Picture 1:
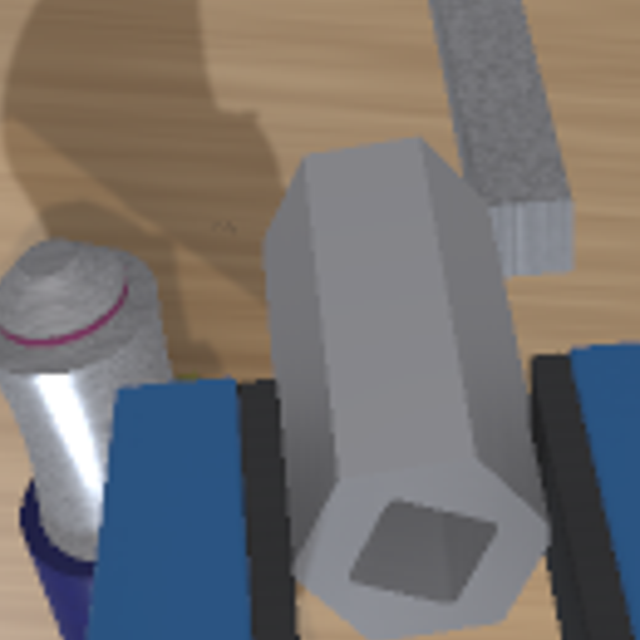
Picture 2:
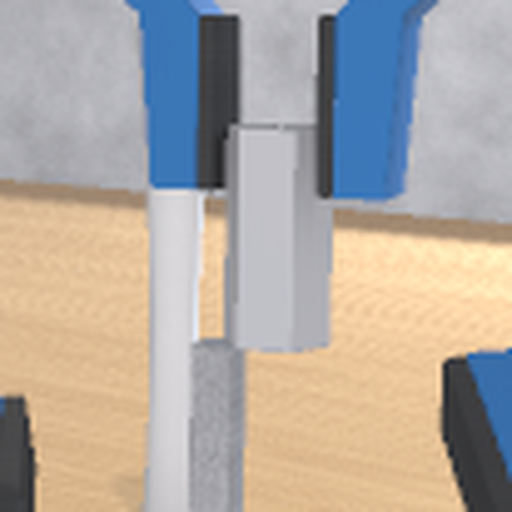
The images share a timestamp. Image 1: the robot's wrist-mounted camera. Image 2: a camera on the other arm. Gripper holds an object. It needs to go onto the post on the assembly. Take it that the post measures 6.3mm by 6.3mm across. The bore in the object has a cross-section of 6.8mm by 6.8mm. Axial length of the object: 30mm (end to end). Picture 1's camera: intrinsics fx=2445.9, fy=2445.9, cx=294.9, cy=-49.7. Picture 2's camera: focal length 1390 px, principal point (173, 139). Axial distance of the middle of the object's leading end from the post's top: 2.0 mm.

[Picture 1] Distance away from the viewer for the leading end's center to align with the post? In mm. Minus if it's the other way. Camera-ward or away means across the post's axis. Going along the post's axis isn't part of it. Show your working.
Picture 1: leading end at (374, 221), post at (527, 239)
Picture 2: leading end at (276, 342), post at (218, 343)
Let g be the gap along the axis, d the offset away from picture 1's camera, and s the offset to the right in picture 1
s ≈ -9.9 mm
In picture 1 it looks -3.3 mm out along the axis: 0.64 g + 0.77 d + 0.03 s = -3.3
In picture 2 it looks 0.3 mm out along the axis: 0.98 g + 0.2 d + 0.06 s = 0.3
Solving: g = 2.1 mm, d = -5.6 mm
Answer: +5.6
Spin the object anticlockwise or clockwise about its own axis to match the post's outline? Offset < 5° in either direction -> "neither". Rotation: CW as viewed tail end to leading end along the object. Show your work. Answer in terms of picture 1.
Across its leading end, its midline runs from (282, 196) to (465, 245)
Matched to the post, that would run from (276, 229) to (473, 212)
So it's rolled about 24° clockwise
Answer: anticlockwise
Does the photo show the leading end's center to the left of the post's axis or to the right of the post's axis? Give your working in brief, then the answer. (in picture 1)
Leading end at (374, 221), post at (527, 239)
Gap along the axis ≈ 2.0 mm
Pushed straight on, it lands at (372, 202)
Its miss has a component of 145.9 px to the left
Scale that way ≈ 14.77 px/mm
Offset = 145.9 / 14.77 = 9.9 mm
Answer: left
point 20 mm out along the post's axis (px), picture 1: (573, 445)
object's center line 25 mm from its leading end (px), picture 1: (413, 490)
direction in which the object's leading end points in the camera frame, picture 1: [-0.06, -0.53, 0.85]
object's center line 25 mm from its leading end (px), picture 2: (279, 162)
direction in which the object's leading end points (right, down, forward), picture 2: [-0.01, 1.00, 0.07]
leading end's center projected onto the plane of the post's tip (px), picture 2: (276, 356)
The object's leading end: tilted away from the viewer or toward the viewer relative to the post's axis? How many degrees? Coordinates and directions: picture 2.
0°
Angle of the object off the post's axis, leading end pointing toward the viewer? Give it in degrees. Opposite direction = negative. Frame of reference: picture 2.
0
